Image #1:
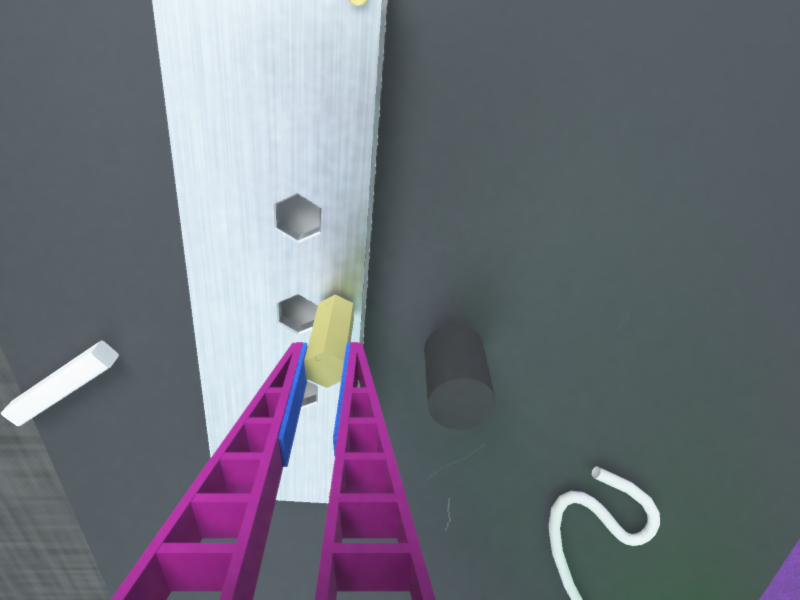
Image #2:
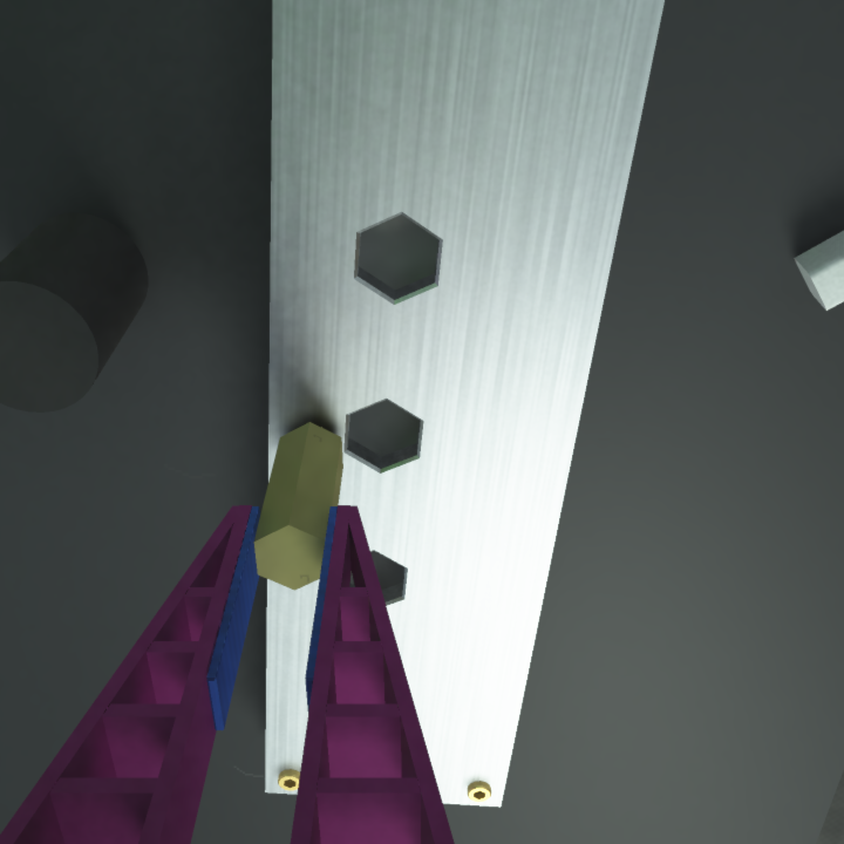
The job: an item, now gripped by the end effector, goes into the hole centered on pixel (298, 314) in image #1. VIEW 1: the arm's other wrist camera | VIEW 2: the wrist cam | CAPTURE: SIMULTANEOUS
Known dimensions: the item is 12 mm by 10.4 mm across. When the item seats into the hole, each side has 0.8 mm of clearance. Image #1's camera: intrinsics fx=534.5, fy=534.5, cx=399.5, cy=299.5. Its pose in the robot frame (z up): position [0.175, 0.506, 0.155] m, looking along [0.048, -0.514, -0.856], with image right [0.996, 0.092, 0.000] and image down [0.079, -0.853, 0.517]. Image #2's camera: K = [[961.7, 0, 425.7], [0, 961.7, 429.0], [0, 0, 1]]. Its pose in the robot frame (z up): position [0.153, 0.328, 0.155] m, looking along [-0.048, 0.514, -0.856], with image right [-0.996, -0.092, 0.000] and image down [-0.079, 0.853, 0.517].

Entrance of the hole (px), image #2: (383, 436)
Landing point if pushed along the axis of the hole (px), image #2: (312, 447)
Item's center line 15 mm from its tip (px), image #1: (331, 339)
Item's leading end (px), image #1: (336, 311)
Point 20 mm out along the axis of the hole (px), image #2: (378, 505)
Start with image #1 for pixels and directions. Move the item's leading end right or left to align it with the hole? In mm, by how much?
11.1 mm left
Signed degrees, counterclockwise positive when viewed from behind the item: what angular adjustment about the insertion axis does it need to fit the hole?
-5
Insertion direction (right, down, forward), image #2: [0.00, -0.52, 0.86]
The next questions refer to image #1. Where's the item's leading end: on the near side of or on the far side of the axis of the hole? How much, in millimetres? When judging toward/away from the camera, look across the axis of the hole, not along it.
5.5 mm to the near side
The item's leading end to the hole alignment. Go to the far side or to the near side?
Far side
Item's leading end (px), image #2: (311, 452)
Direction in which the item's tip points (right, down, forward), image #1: [0.00, -0.52, 0.86]
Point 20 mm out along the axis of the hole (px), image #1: (286, 353)
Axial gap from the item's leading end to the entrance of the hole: 1.5 mm
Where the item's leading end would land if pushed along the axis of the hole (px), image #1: (336, 308)
